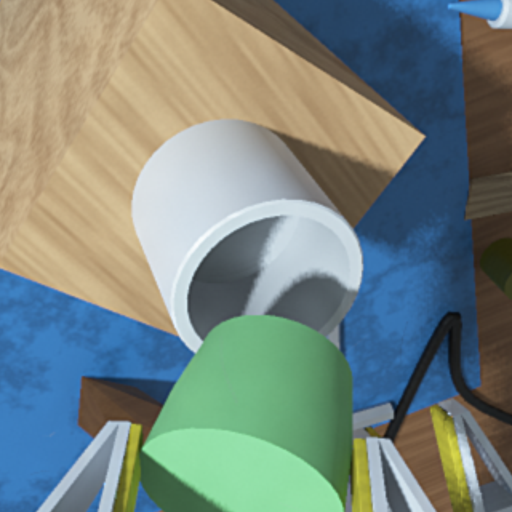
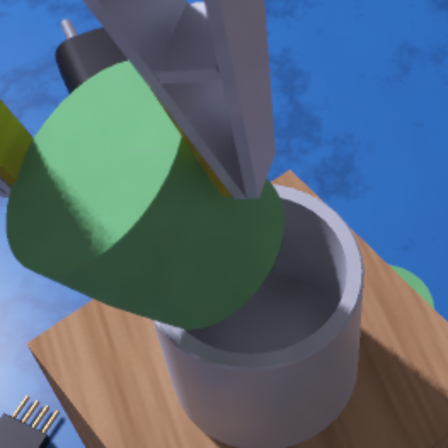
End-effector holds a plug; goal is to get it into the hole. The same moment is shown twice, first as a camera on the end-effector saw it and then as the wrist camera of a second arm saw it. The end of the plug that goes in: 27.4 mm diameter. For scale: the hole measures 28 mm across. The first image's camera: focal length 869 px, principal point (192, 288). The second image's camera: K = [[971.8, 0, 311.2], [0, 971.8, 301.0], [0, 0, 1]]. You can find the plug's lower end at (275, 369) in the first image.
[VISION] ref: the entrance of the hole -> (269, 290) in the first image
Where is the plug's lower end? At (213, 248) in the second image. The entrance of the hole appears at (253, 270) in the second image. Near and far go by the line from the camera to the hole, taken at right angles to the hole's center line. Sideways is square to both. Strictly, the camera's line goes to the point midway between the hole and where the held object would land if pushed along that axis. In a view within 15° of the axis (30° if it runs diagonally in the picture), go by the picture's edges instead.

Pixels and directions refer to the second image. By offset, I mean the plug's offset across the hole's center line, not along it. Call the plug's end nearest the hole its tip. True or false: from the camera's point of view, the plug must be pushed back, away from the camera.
True
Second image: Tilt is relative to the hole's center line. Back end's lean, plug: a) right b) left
b
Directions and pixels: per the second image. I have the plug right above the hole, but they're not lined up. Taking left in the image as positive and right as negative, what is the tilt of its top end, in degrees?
33°
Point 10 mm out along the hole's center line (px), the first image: (291, 326)
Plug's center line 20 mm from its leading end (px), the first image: (243, 477)
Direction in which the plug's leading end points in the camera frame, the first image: [0.29, -0.68, 0.67]
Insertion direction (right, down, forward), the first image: [-0.26, -0.56, 0.79]
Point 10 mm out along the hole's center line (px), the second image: (249, 232)
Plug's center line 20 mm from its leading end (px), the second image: (108, 175)
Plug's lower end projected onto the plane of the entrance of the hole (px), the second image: (221, 296)
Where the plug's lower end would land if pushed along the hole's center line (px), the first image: (250, 320)
